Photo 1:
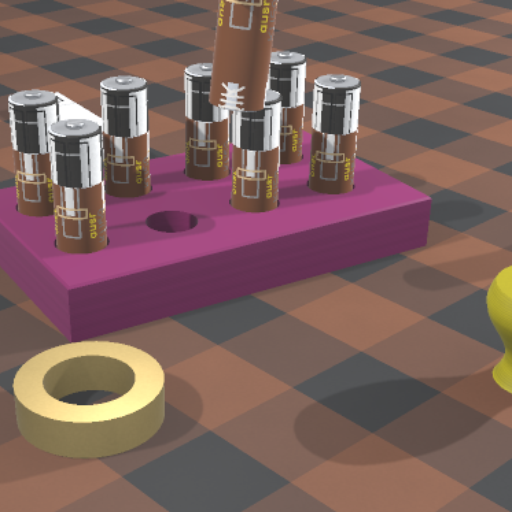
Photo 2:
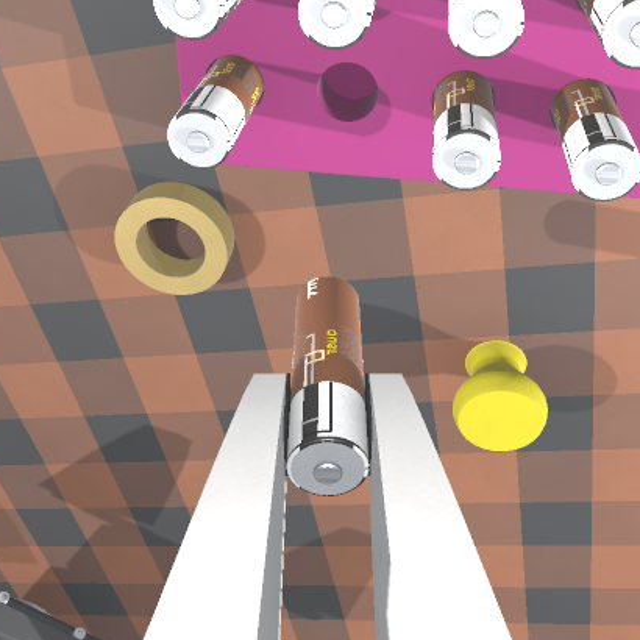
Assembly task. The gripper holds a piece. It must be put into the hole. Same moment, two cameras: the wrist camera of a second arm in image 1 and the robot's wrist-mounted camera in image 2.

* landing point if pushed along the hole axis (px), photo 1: (233, 262)
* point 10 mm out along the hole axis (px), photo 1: (171, 190)
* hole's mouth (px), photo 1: (171, 221)
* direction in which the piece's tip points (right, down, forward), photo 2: [0.00, -0.54, 0.84]
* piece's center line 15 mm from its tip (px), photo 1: (243, 45)
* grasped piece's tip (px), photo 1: (236, 105)
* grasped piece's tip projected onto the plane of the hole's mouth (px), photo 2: (348, 205)

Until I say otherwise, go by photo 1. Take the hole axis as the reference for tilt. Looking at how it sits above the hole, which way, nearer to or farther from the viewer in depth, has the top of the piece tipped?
Away from the viewer

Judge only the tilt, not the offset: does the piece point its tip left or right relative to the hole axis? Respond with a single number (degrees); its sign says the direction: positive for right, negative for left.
-6

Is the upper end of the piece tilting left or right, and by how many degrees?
Right, 6 degrees
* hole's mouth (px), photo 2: (347, 92)
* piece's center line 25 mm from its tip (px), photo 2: (327, 374)
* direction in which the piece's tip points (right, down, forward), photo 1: [-0.11, 0.90, 0.42]

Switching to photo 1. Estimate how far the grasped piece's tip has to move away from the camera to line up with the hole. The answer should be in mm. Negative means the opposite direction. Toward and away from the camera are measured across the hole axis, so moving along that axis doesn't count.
27.4

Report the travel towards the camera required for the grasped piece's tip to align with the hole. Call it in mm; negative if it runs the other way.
-27.4
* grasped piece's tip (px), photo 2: (327, 301)
